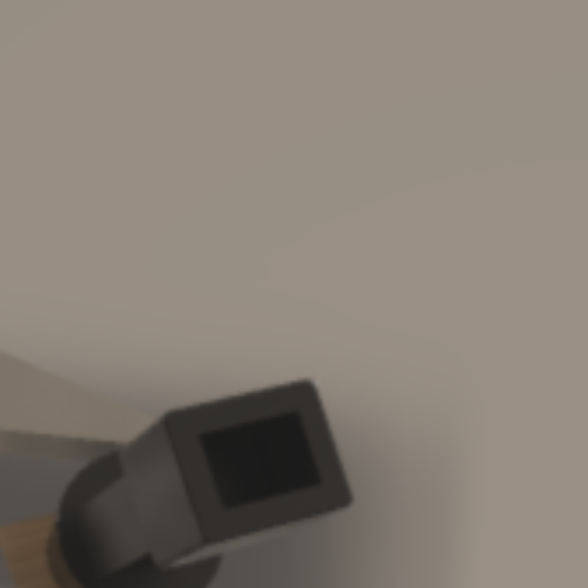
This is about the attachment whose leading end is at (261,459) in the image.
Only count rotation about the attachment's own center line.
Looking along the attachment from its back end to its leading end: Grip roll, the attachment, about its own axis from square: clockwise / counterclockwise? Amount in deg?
27° clockwise
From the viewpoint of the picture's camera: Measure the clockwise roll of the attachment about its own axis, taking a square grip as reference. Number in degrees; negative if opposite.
-27
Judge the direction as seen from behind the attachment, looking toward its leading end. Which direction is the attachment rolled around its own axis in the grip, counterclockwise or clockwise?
clockwise
